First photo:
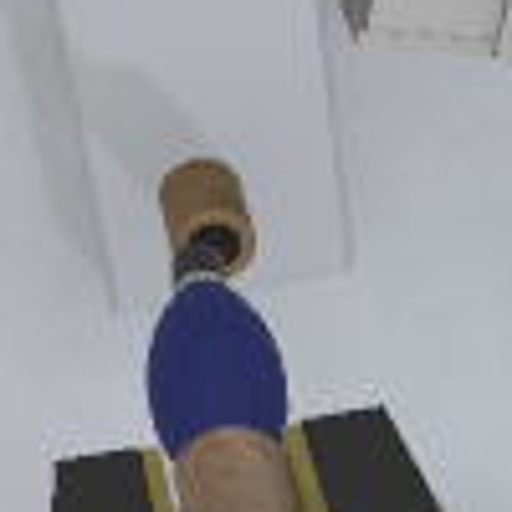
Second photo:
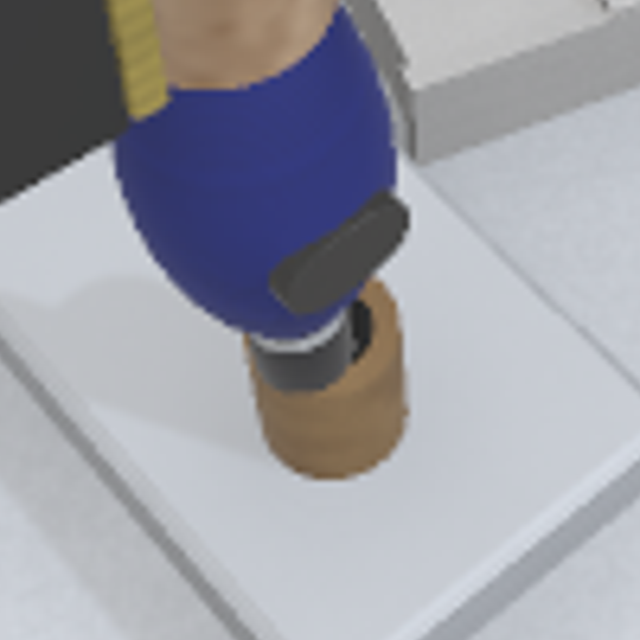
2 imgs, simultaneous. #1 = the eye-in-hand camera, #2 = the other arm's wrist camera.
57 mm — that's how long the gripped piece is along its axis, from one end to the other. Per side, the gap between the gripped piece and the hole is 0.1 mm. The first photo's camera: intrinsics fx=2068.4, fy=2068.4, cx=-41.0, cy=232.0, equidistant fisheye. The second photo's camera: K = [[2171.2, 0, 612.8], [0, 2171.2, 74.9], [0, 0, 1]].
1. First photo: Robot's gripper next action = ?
Swing the gripped piece's rear end 2° right, pivoting on its leading end. Shift the gripped piece 0.20 cm right and 0.09 cm towards the camera. Then slide it straight in.
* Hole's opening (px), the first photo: (213, 246)
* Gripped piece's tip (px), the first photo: (197, 264)
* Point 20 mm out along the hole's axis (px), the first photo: (242, 365)
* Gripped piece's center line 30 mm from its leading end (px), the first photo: (227, 455)
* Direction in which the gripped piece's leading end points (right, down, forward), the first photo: [0.00, -0.55, 0.83]
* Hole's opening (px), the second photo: (322, 328)
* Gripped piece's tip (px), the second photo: (303, 351)
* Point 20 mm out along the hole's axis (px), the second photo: (292, 120)
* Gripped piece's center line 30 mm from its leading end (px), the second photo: (226, 26)
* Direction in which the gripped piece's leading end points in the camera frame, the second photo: [0.00, 0.58, 0.82]
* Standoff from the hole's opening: 0.11 cm
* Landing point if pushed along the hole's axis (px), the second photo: (305, 361)
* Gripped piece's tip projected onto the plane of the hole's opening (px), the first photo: (195, 258)
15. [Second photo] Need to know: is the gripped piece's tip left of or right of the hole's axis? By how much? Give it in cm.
Left, 0.12 cm
